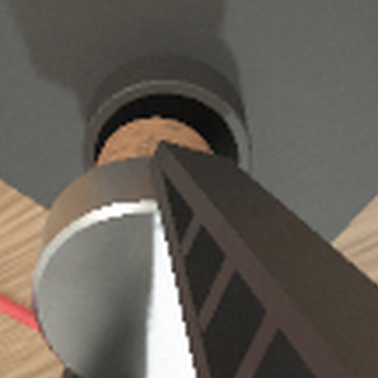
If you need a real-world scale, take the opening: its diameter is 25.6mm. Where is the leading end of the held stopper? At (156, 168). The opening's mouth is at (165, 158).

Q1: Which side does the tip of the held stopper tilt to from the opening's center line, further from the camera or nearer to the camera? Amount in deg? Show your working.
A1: If it were straight, the held stopper would be seen about 28° from end-on
It's seen about 30° from end-on
Its tail end leans 30 - 28 = 2° further from the camera, so its tip points nearer to the camera
So: 2° nearer
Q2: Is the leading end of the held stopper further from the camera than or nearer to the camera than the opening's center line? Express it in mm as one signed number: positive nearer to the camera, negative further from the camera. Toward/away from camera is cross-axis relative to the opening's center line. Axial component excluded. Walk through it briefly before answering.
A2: Tip at (156, 168), opening at (165, 158)
Gap along the axis ≈ 0.5 mm
Pushed straight in, it lands at (156, 166)
Its miss has a component of 8.8 px further from the camera
Scale that way ≈ 4.97 px/mm
Offset = 8.8 / 4.97 = 1.8 mm
So: -1.8
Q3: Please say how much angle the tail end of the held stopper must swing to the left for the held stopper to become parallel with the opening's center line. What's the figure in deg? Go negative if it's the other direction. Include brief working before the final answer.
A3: Tip at (156, 168)
30 mm back along its center line: (153, 267)
If it were straight, that would be at (155, 261)
The difference has a component of 2.3 px to the left
At about 6.62 px/mm, that's 2.3 / 6.62 = 0.3 mm
Its tail end leans asin(0.3 / 30) = 1° that way, so its tip points to the right
So: -1
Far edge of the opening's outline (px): (165, 220)
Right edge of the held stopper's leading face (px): (214, 170)
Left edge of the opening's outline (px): (94, 156)
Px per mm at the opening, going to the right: 5.7
